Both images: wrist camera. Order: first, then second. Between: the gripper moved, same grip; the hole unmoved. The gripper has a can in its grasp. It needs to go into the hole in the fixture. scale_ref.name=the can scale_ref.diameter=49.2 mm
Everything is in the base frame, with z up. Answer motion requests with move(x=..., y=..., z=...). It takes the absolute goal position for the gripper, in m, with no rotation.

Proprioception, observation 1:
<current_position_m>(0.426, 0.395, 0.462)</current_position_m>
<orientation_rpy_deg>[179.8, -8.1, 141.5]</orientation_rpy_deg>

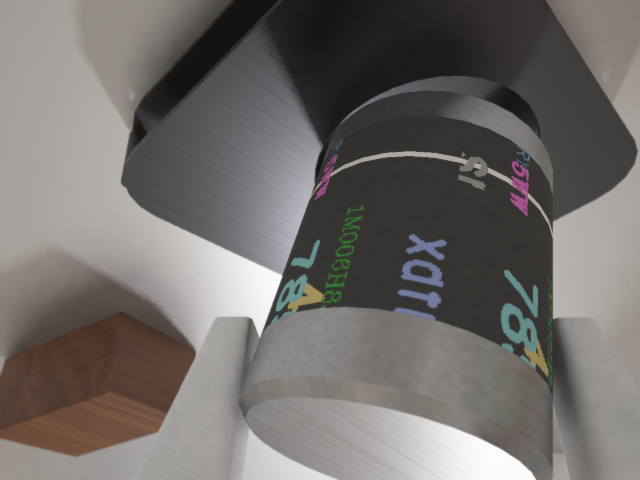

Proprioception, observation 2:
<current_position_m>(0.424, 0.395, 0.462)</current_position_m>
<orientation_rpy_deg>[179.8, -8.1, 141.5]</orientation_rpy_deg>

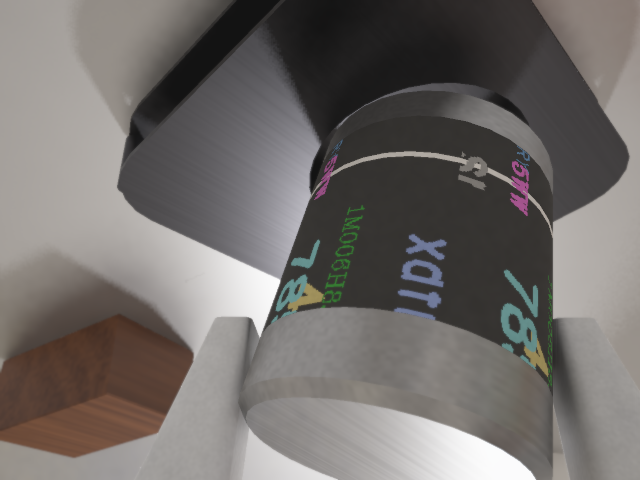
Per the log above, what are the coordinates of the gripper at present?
(0.424, 0.395, 0.462)
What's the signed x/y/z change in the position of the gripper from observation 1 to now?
(-0.002, 0.000, 0.000)
